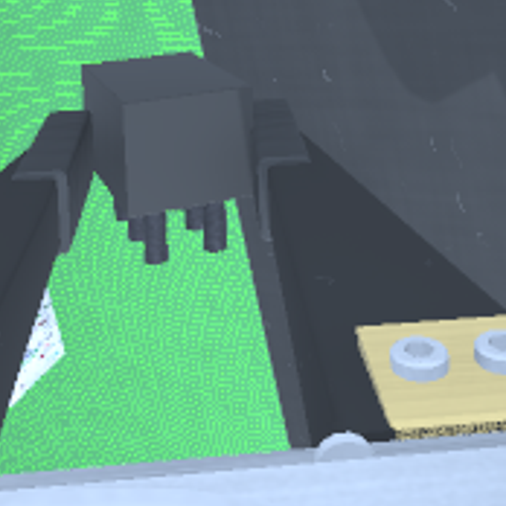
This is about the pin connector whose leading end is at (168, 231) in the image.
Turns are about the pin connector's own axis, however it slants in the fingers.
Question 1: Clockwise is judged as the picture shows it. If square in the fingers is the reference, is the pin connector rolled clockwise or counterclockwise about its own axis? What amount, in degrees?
counterclockwise, 18°

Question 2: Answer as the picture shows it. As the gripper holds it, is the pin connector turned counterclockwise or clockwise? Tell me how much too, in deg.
counterclockwise, 18°

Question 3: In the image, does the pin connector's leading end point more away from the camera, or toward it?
away
